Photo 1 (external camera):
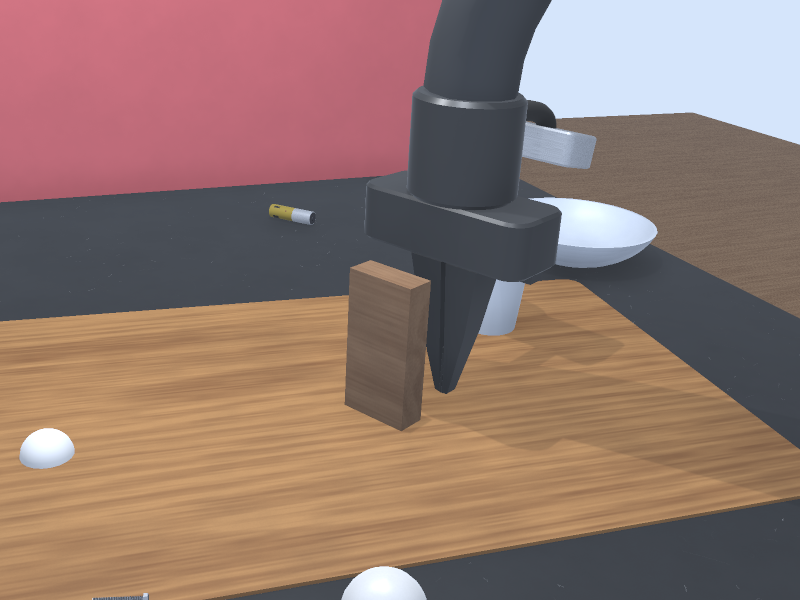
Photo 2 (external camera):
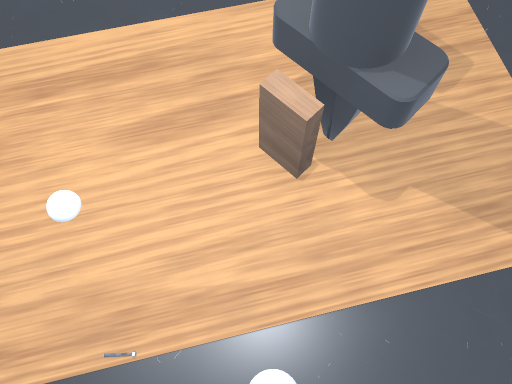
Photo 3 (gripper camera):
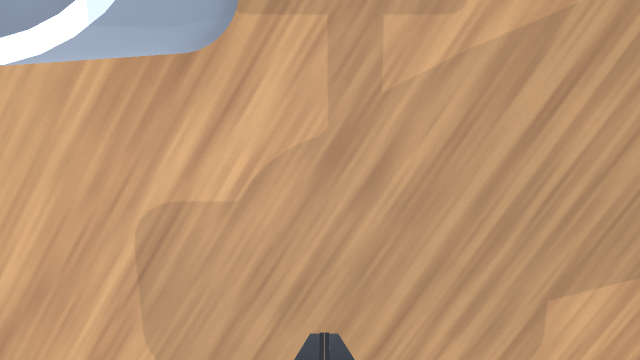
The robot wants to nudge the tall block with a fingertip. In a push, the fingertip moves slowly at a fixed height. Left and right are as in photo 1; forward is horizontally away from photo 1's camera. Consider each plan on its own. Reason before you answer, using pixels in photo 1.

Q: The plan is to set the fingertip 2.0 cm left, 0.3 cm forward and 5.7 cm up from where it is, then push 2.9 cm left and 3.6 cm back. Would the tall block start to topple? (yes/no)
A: Center of mass: (385, 345)
Path: (420, 313) to (376, 333)
The push is 6.3 cm up, and the edge of the base is 1.0 cm past the center of mass.
Tipping takes table friction over about 0.2, and most tables have more.
Answer: yes

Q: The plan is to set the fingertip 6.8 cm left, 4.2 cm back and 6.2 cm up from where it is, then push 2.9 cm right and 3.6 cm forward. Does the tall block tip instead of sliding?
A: Center of mass: (385, 345)
Path: (347, 330) to (393, 309)
The push is 6.9 cm up, and the edge of the base is 1.1 cm past the center of mass.
Tipping takes table friction over about 0.2, and most tables have more.
Answer: Yes
